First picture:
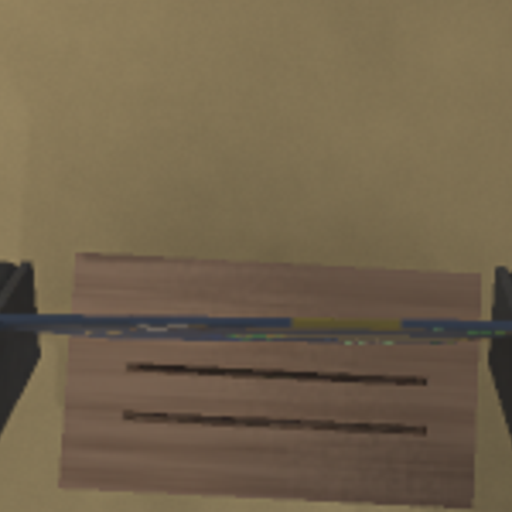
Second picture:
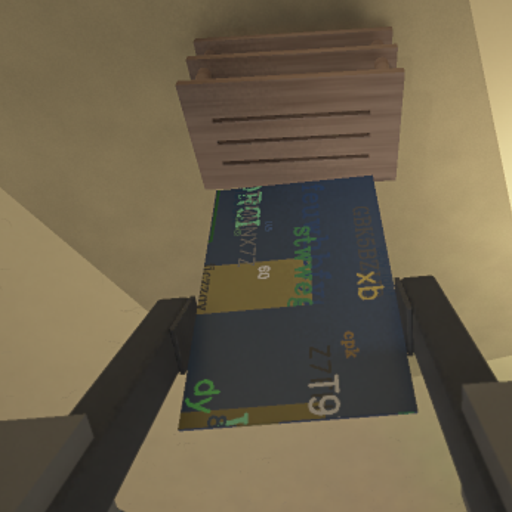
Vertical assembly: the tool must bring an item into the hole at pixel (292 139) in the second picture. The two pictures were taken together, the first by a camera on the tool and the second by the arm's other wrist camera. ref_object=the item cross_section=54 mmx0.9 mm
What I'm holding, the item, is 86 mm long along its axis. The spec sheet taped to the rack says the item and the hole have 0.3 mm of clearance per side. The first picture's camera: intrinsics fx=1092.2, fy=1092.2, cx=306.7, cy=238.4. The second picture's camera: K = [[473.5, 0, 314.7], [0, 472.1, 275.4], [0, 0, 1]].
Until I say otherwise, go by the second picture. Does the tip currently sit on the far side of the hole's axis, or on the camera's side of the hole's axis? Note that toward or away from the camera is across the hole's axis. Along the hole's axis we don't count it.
Far side
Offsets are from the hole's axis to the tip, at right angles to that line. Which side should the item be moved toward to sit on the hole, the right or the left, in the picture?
left
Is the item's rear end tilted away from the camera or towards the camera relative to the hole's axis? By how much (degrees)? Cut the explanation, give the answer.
Away, 1 degree
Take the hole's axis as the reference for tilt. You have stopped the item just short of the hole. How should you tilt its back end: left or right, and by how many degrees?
Left, 2°
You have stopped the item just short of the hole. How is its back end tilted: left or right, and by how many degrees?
Right, 2°
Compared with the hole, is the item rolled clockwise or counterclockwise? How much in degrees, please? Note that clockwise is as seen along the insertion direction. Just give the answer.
Counterclockwise, 2 degrees
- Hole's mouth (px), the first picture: (277, 374)
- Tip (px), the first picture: (277, 339)
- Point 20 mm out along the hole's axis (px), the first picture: (277, 378)
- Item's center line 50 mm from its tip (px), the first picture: (264, 331)
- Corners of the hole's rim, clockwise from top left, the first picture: (132, 363), (422, 378), (422, 386), (131, 371)
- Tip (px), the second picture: (294, 183)
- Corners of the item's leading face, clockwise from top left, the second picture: (220, 189), (368, 175), (368, 177), (220, 192)
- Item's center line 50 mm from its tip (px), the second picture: (295, 296)
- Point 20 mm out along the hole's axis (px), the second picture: (291, 172)
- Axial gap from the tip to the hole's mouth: 17 mm
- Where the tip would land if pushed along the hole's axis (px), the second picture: (295, 154)
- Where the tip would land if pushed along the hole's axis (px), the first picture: (277, 339)
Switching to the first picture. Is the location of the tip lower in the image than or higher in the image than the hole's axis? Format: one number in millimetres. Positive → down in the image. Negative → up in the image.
-6
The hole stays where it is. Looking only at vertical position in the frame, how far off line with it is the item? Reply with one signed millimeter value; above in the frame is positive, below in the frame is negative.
+6 mm
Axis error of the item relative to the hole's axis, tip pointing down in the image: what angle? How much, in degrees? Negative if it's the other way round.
1
